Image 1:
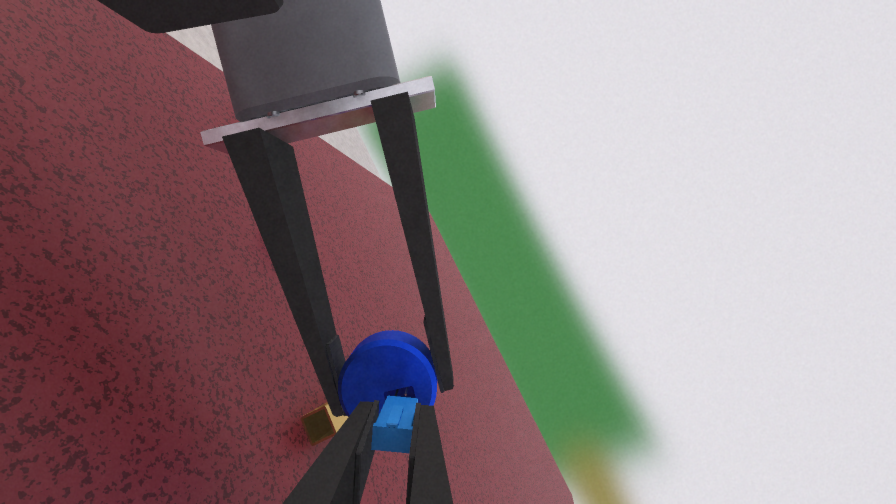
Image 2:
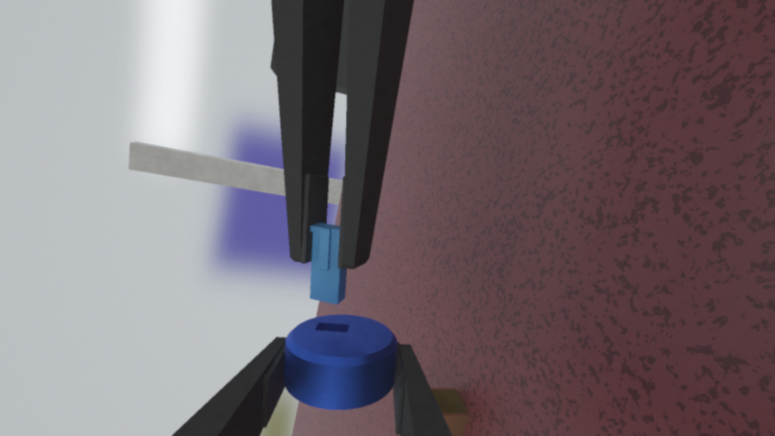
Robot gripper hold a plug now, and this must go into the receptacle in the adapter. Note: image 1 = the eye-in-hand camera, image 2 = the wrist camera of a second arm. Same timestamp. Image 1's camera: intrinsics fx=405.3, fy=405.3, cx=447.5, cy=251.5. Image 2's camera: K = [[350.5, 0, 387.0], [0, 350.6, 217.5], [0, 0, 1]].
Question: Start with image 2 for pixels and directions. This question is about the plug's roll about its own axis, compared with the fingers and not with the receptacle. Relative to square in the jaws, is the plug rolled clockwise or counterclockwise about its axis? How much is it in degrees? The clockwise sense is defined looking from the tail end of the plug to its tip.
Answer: clockwise, 1°

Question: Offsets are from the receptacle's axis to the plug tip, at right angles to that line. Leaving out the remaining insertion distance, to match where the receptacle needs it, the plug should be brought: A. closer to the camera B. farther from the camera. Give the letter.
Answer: B

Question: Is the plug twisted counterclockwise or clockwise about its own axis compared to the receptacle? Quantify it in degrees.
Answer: clockwise, 18°

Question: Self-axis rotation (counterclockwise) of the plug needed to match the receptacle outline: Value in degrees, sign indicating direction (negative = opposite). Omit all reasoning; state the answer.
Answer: 18

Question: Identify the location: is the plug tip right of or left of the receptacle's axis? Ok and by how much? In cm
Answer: left, 0.24 cm

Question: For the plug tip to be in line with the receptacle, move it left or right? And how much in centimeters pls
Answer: right, 0.24 cm

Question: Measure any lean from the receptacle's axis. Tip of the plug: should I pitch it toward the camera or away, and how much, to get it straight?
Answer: Toward, 4°

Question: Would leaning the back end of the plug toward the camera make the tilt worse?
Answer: Yes
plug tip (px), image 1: (402, 405)
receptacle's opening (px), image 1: (400, 397)
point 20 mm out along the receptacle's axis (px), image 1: (393, 422)
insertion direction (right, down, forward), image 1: [-0.01, -0.06, 1.00]
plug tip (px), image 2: (327, 298)
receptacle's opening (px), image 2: (332, 327)
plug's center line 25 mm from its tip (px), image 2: (331, 231)
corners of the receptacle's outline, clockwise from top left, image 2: (318, 322), (349, 324), (347, 332), (314, 330)
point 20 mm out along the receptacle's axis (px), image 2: (335, 274)
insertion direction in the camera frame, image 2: [-0.07, 0.99, 0.09]
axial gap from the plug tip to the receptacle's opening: 1.11 cm
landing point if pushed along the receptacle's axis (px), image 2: (325, 328)
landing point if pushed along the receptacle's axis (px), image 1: (404, 393)

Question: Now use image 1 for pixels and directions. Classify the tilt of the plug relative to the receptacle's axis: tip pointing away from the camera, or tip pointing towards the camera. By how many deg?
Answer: away, 3°

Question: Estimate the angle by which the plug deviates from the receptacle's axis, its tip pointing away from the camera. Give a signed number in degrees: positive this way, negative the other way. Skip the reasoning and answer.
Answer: 3
